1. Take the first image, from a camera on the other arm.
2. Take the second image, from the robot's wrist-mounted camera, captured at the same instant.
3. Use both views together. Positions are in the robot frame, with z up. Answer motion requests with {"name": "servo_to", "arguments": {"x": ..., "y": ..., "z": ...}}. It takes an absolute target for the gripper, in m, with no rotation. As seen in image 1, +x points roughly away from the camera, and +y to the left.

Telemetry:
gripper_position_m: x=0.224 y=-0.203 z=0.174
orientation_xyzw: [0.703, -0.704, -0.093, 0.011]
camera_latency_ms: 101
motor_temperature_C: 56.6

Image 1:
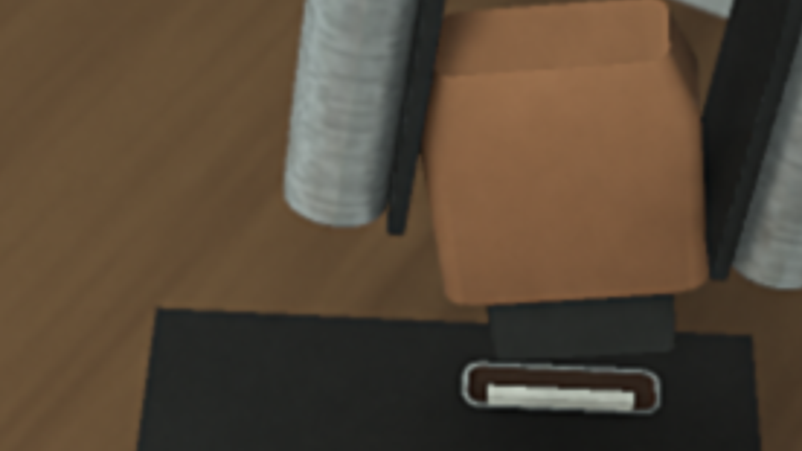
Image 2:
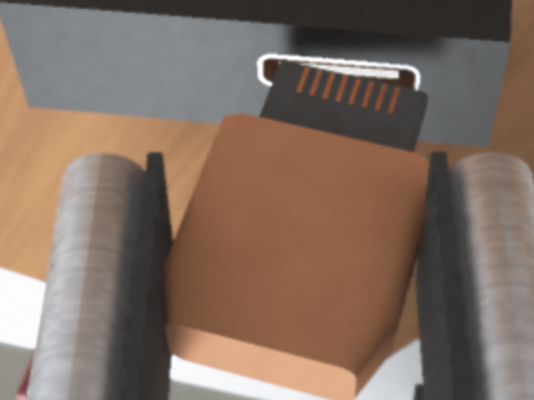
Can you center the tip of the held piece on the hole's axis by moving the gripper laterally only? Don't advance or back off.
{"name": "servo_to", "arguments": {"x": 0.221, "y": -0.201, "z": 0.174}}
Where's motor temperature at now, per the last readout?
56.6 C
